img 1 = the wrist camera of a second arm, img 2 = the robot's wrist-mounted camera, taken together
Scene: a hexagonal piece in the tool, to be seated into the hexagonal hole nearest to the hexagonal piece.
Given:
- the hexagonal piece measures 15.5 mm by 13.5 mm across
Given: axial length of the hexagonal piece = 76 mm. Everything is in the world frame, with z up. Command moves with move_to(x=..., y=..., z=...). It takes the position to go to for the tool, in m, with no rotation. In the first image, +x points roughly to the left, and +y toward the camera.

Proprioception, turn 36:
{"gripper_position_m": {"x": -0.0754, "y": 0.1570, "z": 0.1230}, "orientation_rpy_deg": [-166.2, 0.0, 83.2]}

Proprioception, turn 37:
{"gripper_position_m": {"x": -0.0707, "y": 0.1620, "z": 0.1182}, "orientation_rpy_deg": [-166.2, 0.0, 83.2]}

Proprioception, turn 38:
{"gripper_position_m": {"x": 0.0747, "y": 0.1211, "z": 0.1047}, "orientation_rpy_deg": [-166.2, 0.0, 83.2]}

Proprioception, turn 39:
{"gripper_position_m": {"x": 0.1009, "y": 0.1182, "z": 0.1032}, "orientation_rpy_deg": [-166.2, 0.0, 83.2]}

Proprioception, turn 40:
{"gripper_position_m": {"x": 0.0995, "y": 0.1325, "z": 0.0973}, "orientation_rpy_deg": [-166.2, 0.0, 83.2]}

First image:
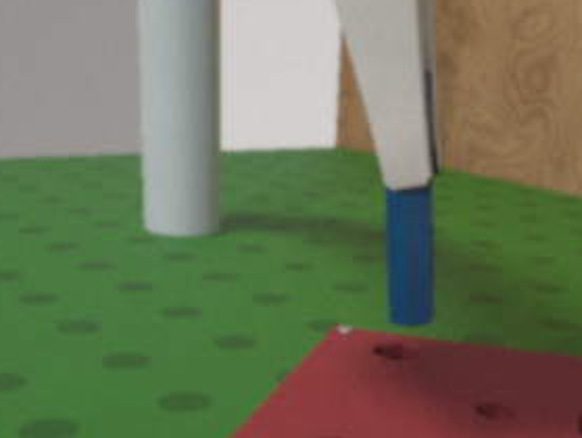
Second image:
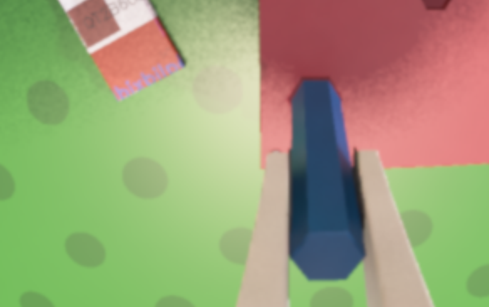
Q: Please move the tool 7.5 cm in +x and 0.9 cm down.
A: move_to(x=0.1745, y=0.1325, z=0.0883)
